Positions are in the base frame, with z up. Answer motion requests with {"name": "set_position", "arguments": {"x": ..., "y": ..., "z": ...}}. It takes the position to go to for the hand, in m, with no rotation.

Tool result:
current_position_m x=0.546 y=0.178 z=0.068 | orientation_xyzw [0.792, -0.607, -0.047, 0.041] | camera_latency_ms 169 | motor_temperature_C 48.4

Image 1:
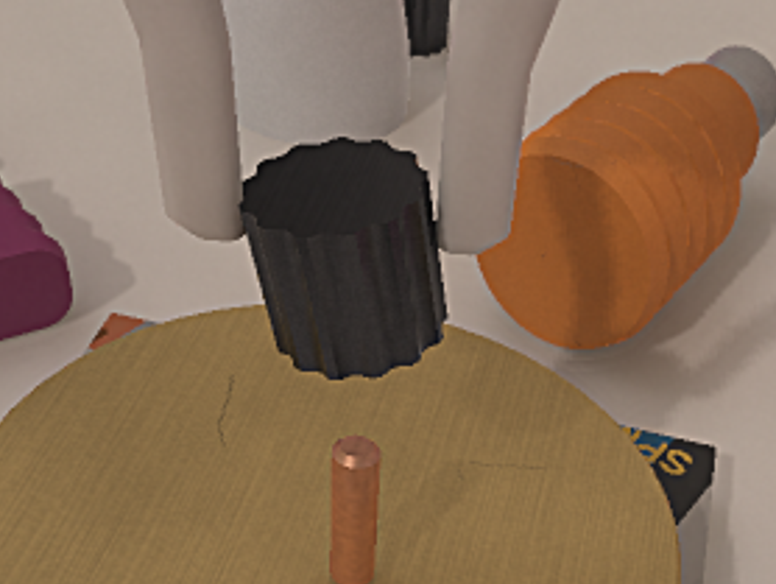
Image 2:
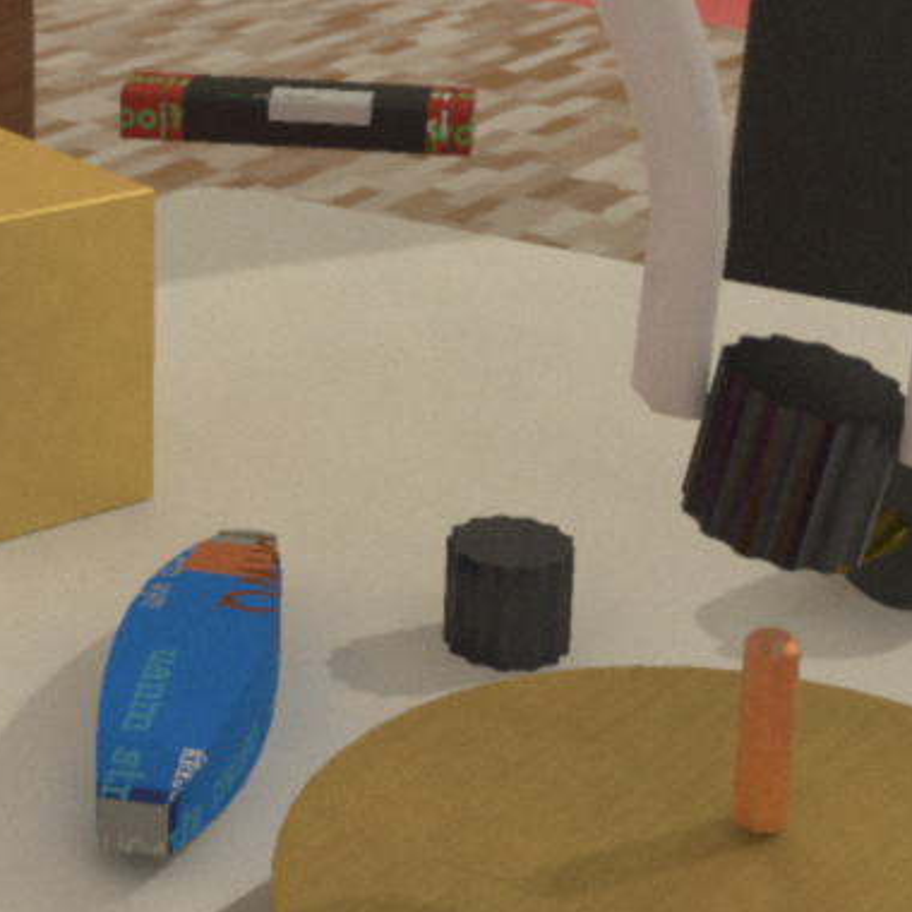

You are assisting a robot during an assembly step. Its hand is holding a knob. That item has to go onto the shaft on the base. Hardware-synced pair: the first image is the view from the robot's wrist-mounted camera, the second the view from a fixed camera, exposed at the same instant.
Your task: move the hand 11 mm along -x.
{"name": "set_position", "arguments": {"x": 0.535, "y": 0.178, "z": 0.068}}

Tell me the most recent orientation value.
[0.792, -0.607, -0.047, 0.041]

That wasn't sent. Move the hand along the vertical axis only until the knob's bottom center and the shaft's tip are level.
{"name": "set_position", "arguments": {"x": 0.546, "y": 0.178, "z": 0.055}}
